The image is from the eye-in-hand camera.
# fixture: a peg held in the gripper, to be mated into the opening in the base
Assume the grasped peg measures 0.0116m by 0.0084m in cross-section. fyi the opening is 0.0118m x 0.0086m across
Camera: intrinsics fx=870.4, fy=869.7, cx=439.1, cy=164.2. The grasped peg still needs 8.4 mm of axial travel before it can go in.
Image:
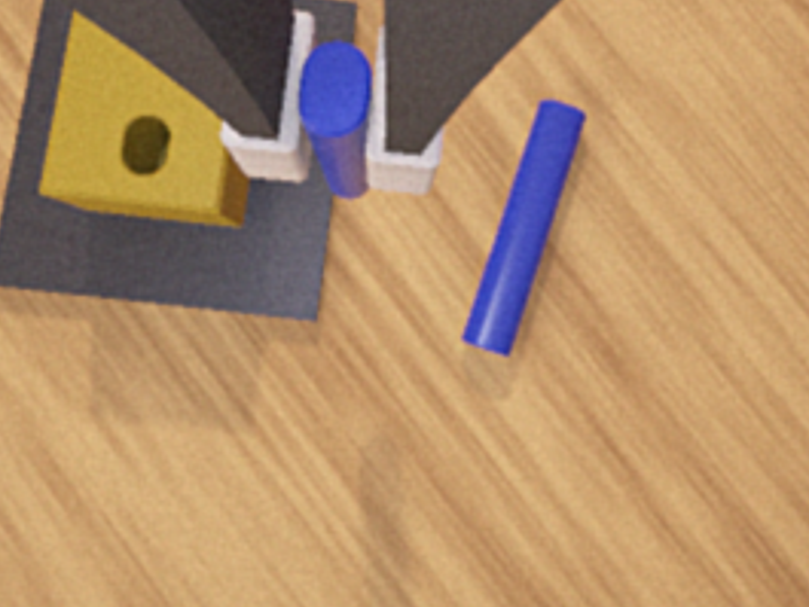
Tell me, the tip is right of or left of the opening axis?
Right
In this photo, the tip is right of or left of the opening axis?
Right
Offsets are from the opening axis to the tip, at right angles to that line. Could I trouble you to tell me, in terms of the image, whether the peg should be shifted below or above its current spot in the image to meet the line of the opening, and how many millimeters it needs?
Above, 5 mm
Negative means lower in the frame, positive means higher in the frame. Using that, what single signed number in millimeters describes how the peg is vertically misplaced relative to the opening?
-5 mm
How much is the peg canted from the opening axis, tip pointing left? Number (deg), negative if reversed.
0.0
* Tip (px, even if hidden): (351, 168)
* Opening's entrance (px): (145, 145)
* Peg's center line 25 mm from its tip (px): (346, 142)
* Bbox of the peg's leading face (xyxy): [330, 140, 372, 196]
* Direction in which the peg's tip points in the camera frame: [-0.07, 0.17, 0.98]
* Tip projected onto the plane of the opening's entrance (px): (353, 175)
